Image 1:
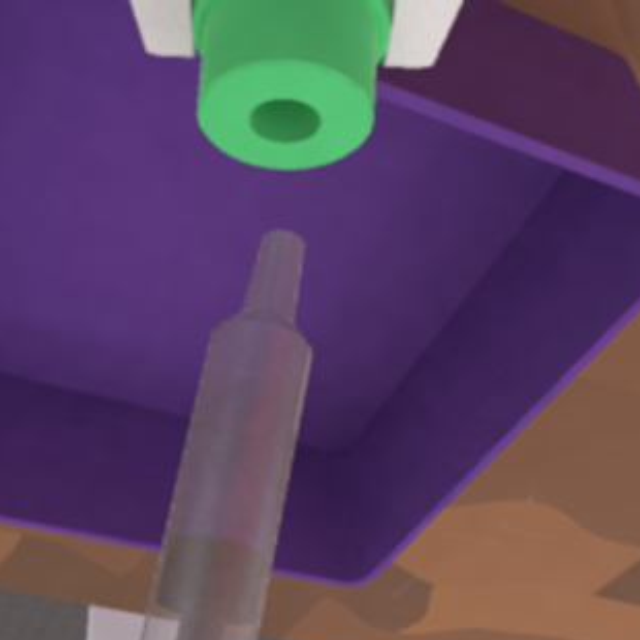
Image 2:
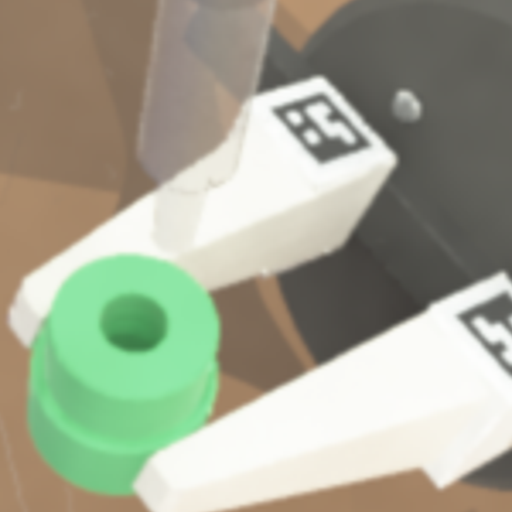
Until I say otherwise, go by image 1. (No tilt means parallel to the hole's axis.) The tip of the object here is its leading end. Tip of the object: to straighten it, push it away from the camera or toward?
Toward

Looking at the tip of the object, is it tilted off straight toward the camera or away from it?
Away

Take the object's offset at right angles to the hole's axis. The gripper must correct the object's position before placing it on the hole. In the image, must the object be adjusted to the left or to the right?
To the left

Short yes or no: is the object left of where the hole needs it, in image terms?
No

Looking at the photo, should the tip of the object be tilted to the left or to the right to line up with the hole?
To the left.

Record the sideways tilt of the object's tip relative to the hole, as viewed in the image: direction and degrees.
Right, 7.4°

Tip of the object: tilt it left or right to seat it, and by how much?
Left by 7.4°

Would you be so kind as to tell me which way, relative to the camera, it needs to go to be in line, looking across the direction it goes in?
Away from the camera
